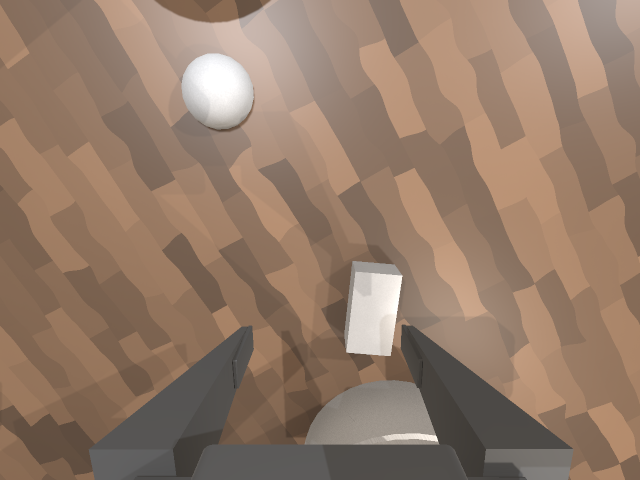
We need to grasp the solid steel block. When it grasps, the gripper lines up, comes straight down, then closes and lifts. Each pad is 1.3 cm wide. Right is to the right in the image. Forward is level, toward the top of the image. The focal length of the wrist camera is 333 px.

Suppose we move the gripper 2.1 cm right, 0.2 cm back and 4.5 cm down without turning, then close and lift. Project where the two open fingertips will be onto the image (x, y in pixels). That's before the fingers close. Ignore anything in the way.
(300, 304) and (417, 303)

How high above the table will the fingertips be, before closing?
0.6 cm

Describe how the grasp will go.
It's held firmly, and lifts cleanly.

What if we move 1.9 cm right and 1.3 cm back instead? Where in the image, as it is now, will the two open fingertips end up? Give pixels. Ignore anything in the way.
(291, 360) and (437, 360)

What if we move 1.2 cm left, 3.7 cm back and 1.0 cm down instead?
(238, 388) and (372, 387)

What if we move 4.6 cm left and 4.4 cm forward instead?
(155, 253) and (310, 252)

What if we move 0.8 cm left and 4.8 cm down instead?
(256, 299) and (372, 298)

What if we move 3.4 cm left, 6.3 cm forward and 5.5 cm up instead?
(97, 240) and (339, 237)

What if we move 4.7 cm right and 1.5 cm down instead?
(343, 324) and (480, 323)

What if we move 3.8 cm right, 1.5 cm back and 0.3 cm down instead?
(328, 361) and (471, 361)
